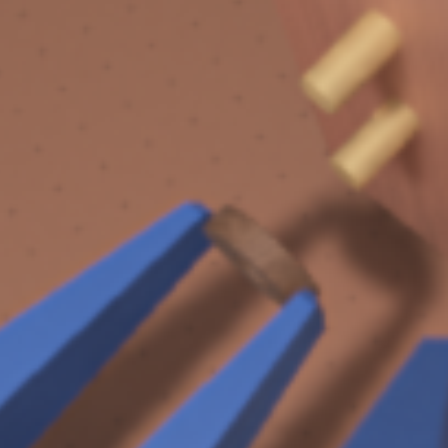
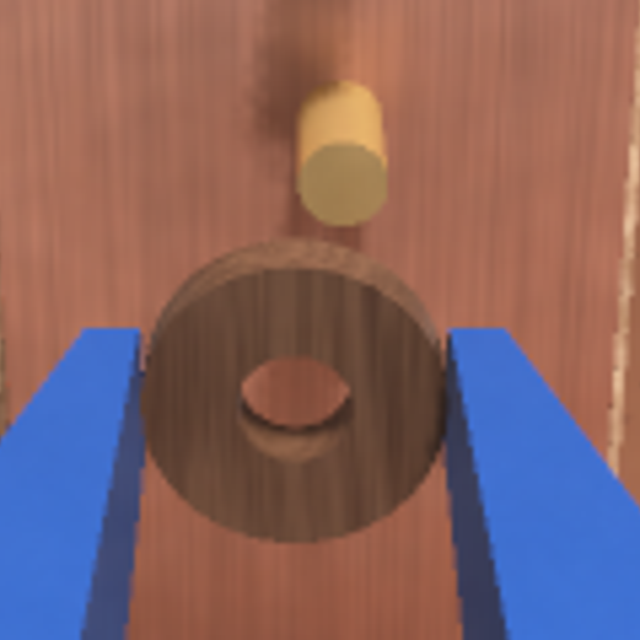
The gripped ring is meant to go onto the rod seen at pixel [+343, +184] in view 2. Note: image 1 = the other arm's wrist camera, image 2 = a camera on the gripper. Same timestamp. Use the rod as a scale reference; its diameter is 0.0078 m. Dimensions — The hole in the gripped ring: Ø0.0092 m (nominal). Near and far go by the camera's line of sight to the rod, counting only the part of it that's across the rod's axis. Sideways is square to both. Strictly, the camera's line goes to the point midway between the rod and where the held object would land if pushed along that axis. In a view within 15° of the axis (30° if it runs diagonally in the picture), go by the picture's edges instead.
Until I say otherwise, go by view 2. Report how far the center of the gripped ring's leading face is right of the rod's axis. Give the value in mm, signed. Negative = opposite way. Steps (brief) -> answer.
Leading end at [295, 376], rod at [343, 184]
Gap along the axis ≈ 17.8 mm
Pushed straight on, it lands at [295, 289]
Its miss has a component of 51.1 px left
Scale that way ≈ 11.47 px/mm
Offset = 51.1 / 11.47 = 4.5 mm
=> -4.5
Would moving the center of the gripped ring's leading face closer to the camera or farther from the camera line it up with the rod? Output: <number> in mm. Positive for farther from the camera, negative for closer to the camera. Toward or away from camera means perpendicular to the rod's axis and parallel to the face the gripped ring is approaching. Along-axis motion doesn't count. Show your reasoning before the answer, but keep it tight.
View 2: leading end at [295, 376], rod at [343, 184]
View 1: leading end at [273, 249], rod at [345, 174]
Let g be the gap along the axis, d the offset away from view 2's camera, and s the offset to the right in view 2
s ≈ -4.5 mm
In view 2 it looks 15.2 mm out along the axis: 0.35 g + 0.93 d + 0.03 s = 15.2
In view 1 it looks 19.7 mm out along the axis: 0.98 g + 0.2 d - 0.09 s = 19.7
Solving: g = 17.7 mm, d = 9.8 mm
=> -9.8
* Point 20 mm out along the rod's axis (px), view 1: [270, 251]
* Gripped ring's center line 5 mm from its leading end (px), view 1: [254, 268]
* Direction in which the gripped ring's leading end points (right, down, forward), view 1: [0.66, -0.73, 0.20]
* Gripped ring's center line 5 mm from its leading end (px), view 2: [294, 403]
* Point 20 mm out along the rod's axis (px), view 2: [348, 275]
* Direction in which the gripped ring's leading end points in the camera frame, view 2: [0.01, -0.45, 0.89]
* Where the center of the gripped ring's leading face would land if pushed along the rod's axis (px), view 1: [336, 183]
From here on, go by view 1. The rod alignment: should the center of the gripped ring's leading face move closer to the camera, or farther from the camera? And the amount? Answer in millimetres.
Closer, 10.7 mm
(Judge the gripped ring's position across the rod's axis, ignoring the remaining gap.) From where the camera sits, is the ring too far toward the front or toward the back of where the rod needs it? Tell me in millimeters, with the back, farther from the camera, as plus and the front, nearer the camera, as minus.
+10.7 mm
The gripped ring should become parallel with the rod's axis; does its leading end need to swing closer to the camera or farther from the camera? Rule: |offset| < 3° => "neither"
neither
